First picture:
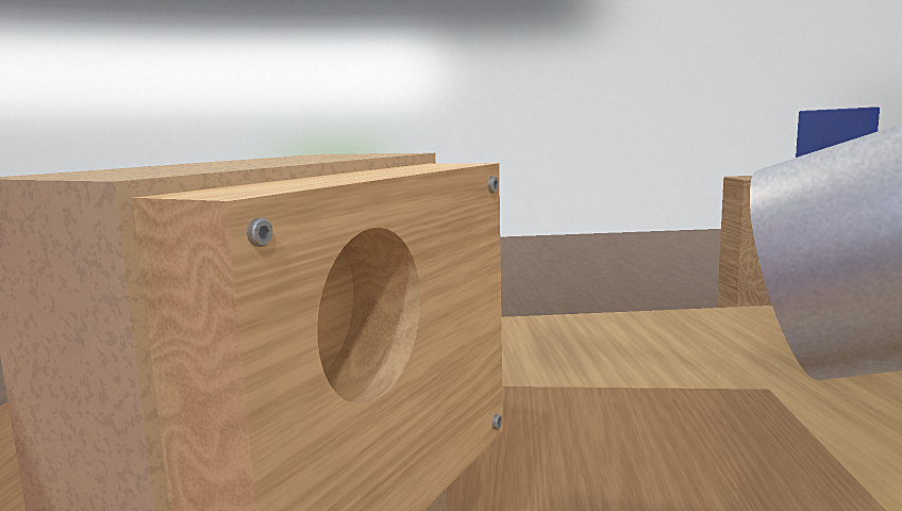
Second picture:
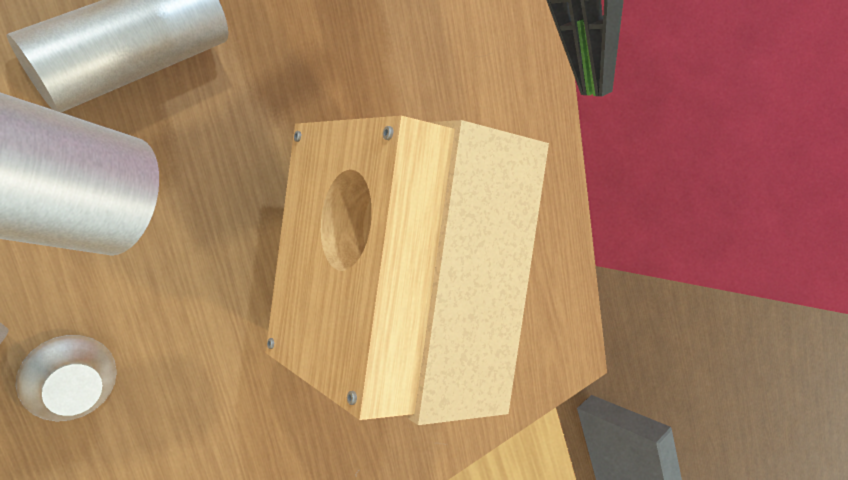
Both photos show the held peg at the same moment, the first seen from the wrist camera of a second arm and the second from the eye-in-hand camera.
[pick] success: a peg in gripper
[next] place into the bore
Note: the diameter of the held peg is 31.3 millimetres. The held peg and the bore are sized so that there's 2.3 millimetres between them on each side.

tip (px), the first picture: (791, 272)
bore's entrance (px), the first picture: (374, 315)
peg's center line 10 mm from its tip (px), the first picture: (869, 254)
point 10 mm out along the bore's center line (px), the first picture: (416, 320)
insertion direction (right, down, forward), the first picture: [-0.88, -0.07, 0.47]
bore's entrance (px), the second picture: (344, 220)
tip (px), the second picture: (121, 195)
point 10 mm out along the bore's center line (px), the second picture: (319, 217)
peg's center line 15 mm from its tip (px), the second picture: (62, 181)
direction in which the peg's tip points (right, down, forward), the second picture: [0.52, 0.16, 0.84]
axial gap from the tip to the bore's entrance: 7.45 cm
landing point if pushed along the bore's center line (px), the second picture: (366, 224)
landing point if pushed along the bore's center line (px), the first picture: (370, 243)
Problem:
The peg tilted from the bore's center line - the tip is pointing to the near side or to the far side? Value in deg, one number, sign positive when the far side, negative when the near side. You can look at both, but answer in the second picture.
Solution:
+20
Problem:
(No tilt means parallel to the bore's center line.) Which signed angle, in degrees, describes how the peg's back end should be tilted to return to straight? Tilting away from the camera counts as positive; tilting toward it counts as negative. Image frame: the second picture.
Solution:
+20°
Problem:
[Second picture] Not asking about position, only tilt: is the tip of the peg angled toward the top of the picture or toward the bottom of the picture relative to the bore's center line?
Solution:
down
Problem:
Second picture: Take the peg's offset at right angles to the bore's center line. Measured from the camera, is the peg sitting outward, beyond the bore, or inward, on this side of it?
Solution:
Inward
